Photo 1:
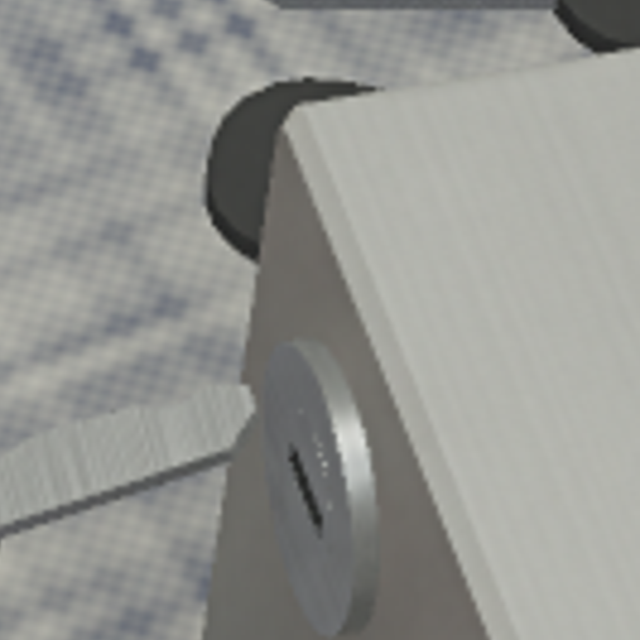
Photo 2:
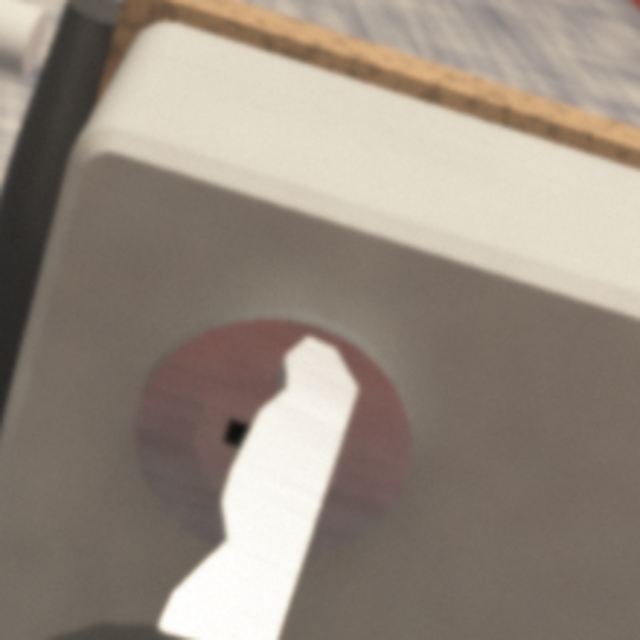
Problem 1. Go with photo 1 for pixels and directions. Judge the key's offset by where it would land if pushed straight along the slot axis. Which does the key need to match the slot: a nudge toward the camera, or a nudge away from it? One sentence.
It needs a nudge away from the camera.
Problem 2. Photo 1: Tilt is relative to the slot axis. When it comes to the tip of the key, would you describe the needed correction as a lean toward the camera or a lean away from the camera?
Away
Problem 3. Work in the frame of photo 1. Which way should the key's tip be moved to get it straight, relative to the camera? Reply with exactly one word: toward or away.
away
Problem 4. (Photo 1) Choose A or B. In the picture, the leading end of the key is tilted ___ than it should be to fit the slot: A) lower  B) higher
B
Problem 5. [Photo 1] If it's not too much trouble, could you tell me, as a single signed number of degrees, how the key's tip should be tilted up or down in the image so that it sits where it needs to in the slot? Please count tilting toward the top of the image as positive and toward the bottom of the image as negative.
-9°
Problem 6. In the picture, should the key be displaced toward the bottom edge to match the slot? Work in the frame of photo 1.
Yes
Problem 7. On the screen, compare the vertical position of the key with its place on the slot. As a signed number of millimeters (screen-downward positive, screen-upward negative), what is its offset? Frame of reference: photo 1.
-8.1 mm
